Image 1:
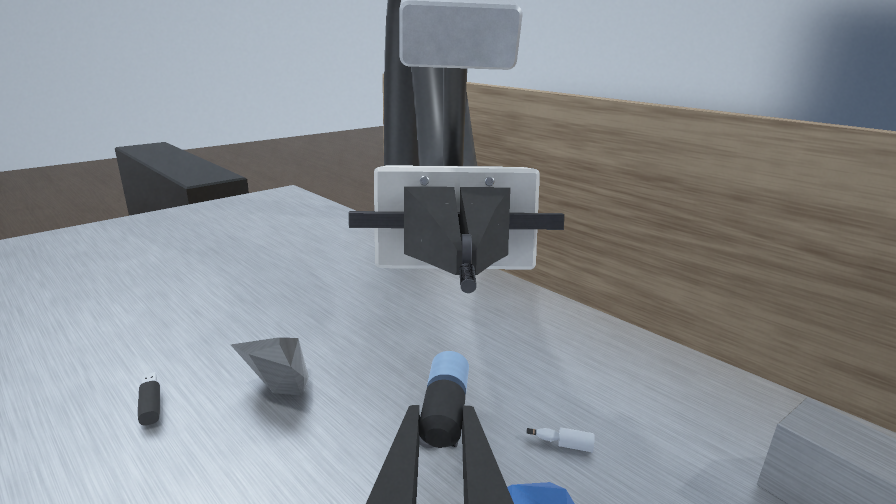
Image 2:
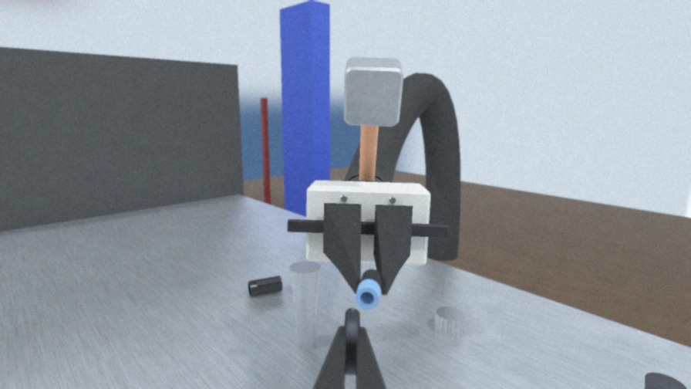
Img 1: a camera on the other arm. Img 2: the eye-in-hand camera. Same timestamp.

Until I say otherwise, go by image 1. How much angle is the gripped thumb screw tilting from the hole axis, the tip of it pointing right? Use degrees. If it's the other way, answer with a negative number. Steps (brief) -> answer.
Tip at (468, 286)
20 mm back along its center line: (465, 257)
If it were straight, that would be at (473, 256)
The difference has a component of 7.2 px left
At about 3.02 px/mm, that's 7.2 / 3.02 = 2.4 mm
Its rear end leans asin(2.4 / 20) = 7° that way, so its tip points right
=> 7
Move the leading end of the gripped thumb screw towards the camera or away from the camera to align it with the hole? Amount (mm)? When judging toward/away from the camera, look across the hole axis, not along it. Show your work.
Image 1: tip at (468, 286), hole at (450, 366)
Image 2: tip at (352, 314), hole at (367, 298)
Let g be the gap along the axis, d the offset away from image 1's camera, and s the offset to the right in image 1
s ≈ 1.4 mm
In image 1 it looks 23.6 mm out along the axis: 0.63 g - 0.77 d + 0.01 s = 23.6
In image 2 it looks 6.1 mm out along the axis: 0.4 g + 0.87 d + 0.27 s = 6.1
Solving: g = 29.1 mm, d = -6.8 mm
=> Away, 6.8 mm
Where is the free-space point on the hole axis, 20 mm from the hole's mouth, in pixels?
(457, 321)
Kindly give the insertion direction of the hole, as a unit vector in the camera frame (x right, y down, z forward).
[-0.11, 0.44, -0.89]
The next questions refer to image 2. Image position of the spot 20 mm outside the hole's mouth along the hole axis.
(361, 321)
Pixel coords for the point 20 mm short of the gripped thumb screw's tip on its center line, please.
(351, 347)
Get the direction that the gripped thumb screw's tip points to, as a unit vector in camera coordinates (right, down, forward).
[0.03, -0.17, 0.99]
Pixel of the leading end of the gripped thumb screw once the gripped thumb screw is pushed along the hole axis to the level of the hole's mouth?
(362, 282)
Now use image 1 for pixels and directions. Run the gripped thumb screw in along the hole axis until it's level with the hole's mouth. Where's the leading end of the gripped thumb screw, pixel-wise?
(459, 345)
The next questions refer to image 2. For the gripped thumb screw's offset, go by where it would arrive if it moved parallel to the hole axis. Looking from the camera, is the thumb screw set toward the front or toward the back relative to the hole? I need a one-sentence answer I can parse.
It is set toward the front.
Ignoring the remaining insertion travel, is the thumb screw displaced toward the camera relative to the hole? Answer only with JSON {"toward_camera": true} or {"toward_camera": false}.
{"toward_camera": true}
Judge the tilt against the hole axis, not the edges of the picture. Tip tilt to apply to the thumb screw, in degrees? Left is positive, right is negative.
-7°
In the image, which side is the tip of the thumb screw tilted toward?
Left
